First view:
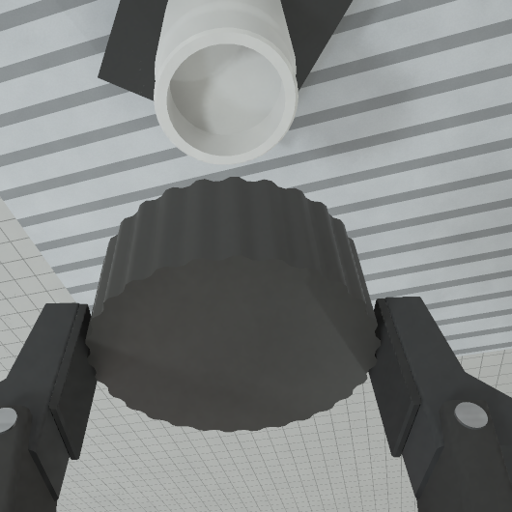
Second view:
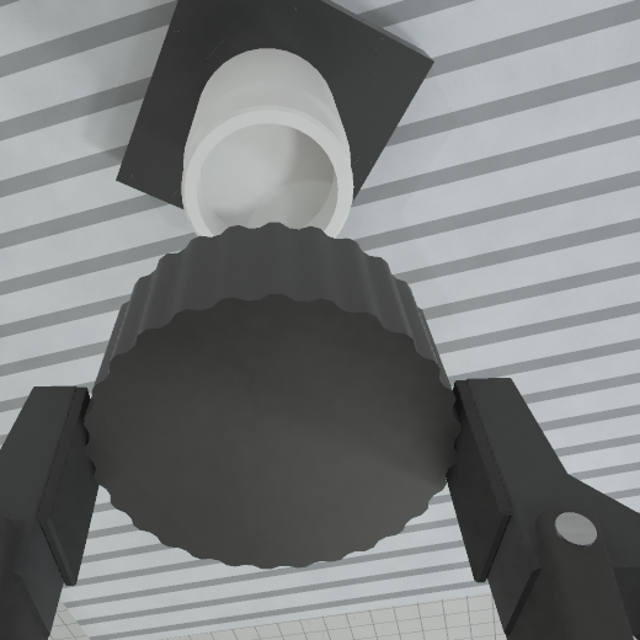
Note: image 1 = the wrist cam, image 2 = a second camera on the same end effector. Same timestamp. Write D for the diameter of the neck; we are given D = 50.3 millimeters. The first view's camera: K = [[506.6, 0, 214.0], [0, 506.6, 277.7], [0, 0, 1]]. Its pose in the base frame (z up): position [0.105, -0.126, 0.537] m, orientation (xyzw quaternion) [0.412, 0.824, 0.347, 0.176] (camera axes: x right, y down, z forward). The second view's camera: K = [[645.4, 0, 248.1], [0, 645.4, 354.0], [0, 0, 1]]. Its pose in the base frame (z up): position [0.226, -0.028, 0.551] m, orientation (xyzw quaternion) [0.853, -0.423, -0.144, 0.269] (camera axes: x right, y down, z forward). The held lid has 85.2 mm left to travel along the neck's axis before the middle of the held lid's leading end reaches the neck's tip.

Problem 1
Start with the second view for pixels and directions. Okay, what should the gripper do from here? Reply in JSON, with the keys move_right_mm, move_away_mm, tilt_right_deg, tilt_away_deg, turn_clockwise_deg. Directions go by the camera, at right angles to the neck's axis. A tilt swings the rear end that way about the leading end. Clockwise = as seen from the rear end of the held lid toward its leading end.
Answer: {"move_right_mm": 0.0, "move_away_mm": 0.5, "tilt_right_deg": 0, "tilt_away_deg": 0, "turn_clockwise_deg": 0}
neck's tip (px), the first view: (225, 104)
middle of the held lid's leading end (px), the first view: (230, 282)
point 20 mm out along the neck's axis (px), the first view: (226, 134)
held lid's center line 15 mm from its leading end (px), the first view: (231, 333)
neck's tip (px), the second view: (267, 195)
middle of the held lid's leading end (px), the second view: (269, 369)
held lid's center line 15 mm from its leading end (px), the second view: (270, 424)
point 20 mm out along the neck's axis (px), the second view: (267, 223)
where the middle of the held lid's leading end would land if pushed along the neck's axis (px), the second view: (267, 193)
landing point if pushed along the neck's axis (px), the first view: (225, 106)
